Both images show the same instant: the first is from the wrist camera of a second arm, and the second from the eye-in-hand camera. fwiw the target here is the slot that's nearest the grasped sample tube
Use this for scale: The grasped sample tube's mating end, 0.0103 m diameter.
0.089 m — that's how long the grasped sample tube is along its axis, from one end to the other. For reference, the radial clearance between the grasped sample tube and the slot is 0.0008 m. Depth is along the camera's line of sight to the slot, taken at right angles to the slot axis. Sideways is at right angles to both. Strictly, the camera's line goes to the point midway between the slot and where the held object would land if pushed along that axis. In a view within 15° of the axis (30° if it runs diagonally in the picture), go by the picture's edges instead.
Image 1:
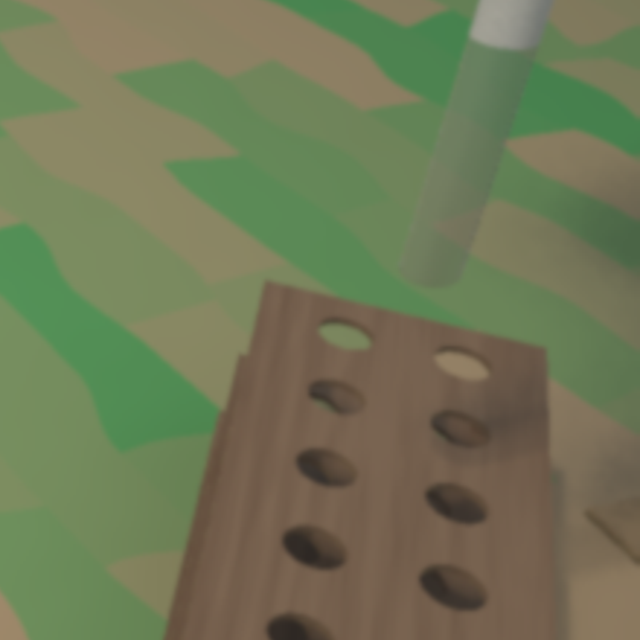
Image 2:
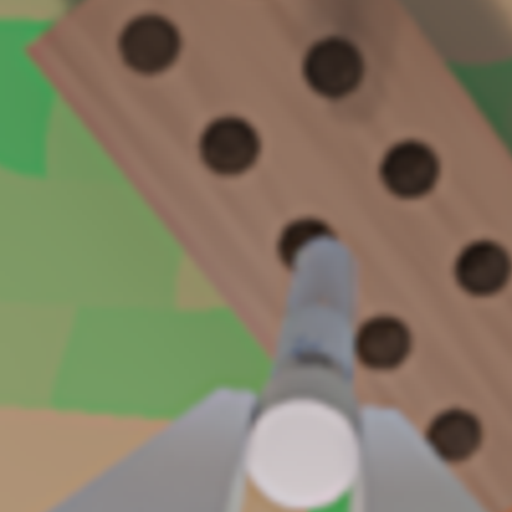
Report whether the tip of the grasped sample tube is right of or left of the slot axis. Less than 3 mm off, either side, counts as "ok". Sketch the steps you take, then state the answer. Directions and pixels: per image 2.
Tip at (325, 268), slot at (307, 246)
Gap along the axis ≈ 44.4 mm
Pushed straight in, it lands at (307, 214)
Its miss has a component of 0.1 px right
Scale that way ≈ 5.18 px/mm
Offset = 0.1 / 5.18 = 0.0 mm
Final answer: ok
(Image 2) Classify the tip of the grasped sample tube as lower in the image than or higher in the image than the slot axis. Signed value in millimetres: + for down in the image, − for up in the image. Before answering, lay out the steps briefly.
Tip at (325, 268), slot at (307, 246)
Gap along the axis ≈ 44.4 mm
Pushed straight in, it lands at (307, 214)
Its miss has a component of 31.8 px up in the image
Scale that way ≈ 5.07 px/mm
Offset = 31.8 / 5.07 = 6.3 mm
Final answer: -6.3
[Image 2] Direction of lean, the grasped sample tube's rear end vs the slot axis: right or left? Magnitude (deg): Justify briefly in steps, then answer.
Tip at (325, 268)
50 mm back along its center line: (315, 354)
If it were straight, that would be at (354, 354)
The difference has a component of 39.4 px left
At about 7.45 px/mm, that's 39.4 / 7.45 = 5.3 mm
Its rear end leans asin(5.3 / 50) = 6° that way, so its tip points right
Final answer: left, 6°
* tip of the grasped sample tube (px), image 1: (428, 275)
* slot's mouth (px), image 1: (326, 467)
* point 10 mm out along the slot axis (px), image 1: (342, 429)
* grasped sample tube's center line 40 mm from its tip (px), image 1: (496, 61)
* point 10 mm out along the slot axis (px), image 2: (311, 258)
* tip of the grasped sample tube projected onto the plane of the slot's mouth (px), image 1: (347, 457)
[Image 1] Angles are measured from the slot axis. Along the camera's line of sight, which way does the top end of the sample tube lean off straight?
Away from the camera
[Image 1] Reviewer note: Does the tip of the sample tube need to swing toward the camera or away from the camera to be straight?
The tip needs to swing 3° away from the camera.
